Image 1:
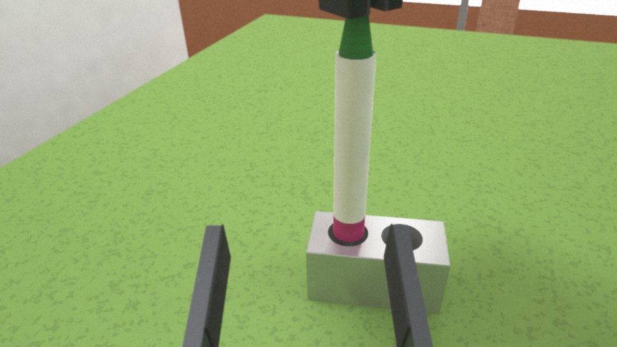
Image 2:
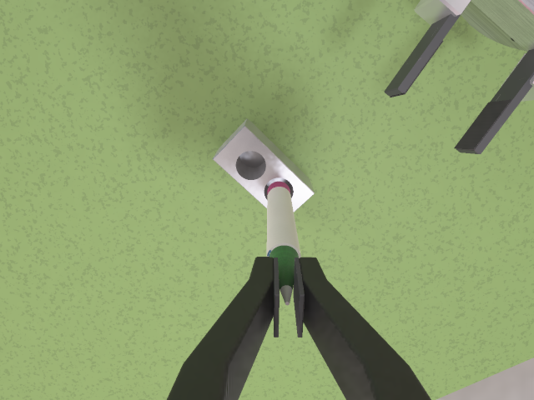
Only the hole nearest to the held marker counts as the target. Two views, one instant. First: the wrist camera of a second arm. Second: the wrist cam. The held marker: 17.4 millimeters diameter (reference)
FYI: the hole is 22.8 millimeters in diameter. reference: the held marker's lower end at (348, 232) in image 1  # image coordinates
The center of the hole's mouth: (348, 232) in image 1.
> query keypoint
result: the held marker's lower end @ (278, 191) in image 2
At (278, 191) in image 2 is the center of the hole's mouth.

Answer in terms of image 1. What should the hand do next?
It's lined up and straight, so slide it straight in.
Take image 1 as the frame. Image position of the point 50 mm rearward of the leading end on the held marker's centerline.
(351, 156)
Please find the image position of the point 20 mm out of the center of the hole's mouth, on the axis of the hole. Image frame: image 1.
(349, 204)
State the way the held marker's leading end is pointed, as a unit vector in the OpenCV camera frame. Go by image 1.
[0.02, 0.82, 0.56]
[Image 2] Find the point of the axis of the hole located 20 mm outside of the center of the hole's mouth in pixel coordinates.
(279, 201)
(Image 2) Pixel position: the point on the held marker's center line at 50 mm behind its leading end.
(280, 217)
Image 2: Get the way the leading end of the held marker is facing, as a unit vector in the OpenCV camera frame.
[0.00, -0.35, 0.94]
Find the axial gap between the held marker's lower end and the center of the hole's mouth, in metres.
0.0002 m
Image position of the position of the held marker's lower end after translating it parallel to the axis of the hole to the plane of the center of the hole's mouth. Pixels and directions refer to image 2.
(278, 191)
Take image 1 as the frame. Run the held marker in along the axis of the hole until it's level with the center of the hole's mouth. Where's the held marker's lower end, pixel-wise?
(348, 232)
